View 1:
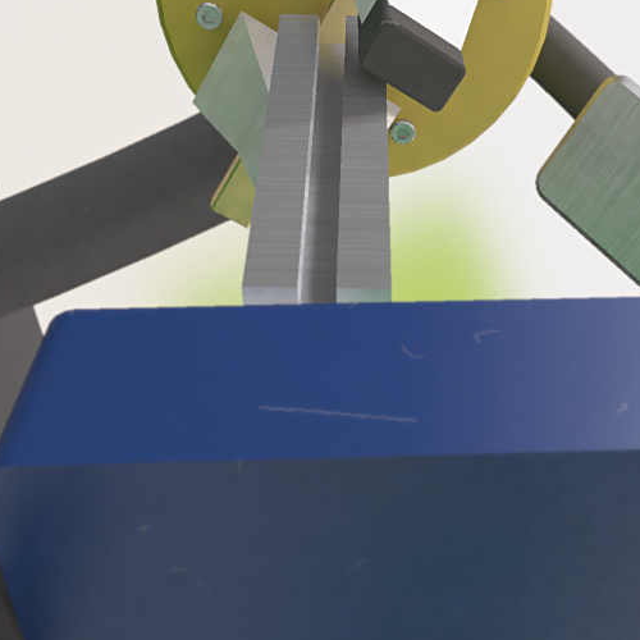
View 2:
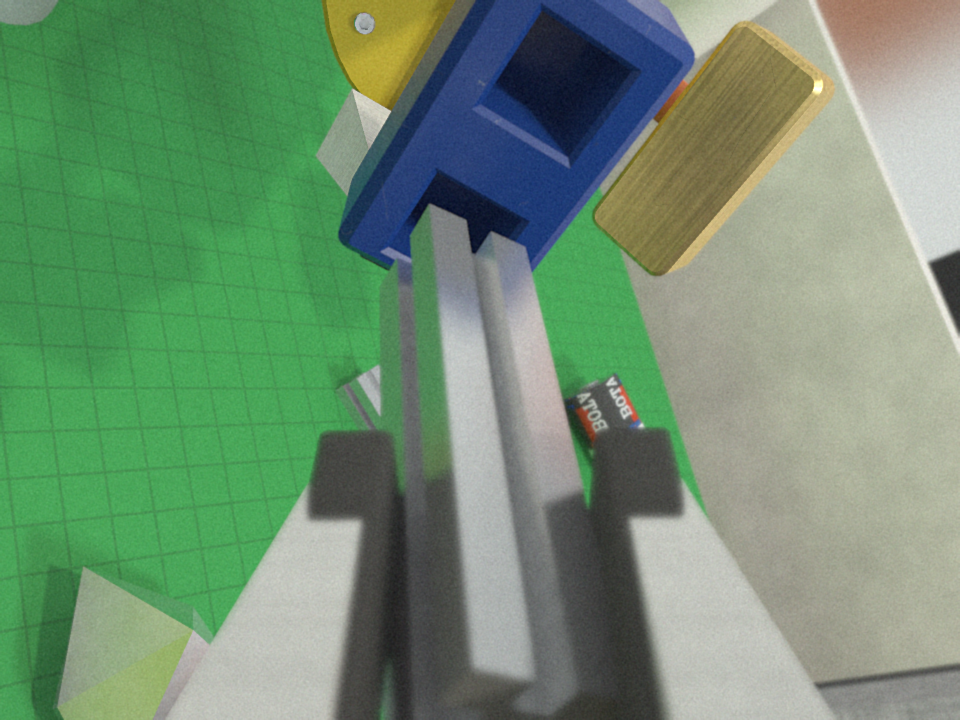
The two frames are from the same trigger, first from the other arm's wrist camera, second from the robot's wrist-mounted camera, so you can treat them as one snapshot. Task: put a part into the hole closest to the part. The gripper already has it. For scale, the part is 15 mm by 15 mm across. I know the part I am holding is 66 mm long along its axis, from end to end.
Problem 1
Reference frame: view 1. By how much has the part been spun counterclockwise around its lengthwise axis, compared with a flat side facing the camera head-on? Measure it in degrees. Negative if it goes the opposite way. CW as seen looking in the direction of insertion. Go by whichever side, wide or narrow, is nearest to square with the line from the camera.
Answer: -4
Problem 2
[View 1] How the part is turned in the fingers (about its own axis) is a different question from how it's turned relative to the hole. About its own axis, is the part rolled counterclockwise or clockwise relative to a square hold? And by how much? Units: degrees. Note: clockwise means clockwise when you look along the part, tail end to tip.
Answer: 31° clockwise
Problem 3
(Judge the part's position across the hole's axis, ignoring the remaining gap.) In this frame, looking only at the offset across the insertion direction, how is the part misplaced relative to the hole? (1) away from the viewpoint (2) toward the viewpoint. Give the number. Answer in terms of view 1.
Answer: 1
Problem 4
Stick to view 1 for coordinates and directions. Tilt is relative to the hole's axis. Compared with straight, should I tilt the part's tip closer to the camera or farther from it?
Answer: Closer to the camera.
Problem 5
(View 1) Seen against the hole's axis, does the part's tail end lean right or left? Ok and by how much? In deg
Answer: 1° left
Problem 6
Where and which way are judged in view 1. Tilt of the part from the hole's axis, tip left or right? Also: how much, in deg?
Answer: 1° right
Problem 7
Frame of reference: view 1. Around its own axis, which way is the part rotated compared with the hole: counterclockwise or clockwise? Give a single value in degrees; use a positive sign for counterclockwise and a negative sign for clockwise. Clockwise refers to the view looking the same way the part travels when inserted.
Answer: 2
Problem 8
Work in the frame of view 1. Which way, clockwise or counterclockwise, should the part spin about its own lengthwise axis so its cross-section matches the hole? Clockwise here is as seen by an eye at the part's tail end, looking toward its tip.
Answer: clockwise
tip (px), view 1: (318, 346)
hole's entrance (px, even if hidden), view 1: (230, 448)
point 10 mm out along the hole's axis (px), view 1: (241, 382)
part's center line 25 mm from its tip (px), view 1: (325, 216)
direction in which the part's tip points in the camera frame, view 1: [0.04, 0.68, -0.73]
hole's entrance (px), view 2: (454, 236)
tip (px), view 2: (451, 267)
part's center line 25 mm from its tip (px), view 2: (466, 388)
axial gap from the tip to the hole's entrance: 21.9 mm
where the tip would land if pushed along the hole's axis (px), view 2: (455, 194)
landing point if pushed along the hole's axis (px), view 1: (310, 480)
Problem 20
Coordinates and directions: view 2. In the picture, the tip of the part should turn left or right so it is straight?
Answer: right
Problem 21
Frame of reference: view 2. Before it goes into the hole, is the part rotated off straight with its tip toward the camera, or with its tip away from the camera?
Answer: It's rotated with its tip toward the camera.
